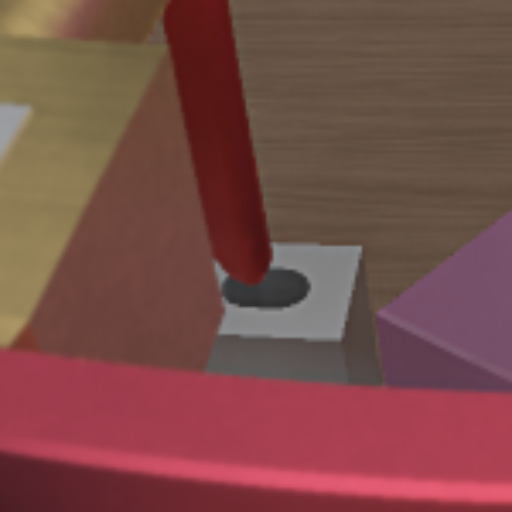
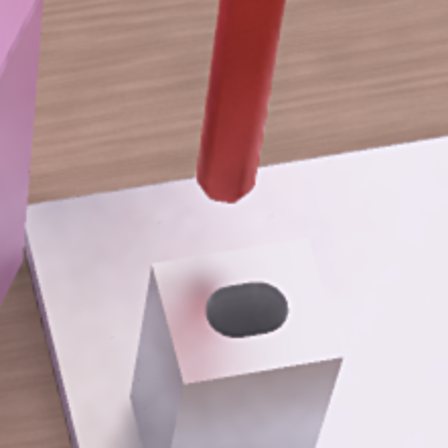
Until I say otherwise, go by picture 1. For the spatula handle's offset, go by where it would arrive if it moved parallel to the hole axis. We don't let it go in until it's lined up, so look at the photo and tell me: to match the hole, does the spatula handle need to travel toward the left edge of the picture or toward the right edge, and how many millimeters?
Toward the right edge, 2 mm
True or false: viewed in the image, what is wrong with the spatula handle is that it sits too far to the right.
False
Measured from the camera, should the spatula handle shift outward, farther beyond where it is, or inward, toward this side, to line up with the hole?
Outward
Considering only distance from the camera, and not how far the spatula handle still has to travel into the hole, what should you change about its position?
Move it farther from the camera
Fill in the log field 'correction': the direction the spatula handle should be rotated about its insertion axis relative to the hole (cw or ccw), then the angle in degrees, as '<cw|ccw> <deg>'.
ccw 24
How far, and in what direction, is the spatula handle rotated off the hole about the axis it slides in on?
24 degrees clockwise
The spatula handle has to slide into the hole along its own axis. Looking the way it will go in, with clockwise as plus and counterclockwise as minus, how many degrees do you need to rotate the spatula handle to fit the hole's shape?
-24°
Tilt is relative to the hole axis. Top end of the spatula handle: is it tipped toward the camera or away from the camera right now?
toward
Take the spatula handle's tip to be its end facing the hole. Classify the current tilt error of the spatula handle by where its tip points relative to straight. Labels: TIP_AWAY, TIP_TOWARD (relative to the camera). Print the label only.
TIP_AWAY
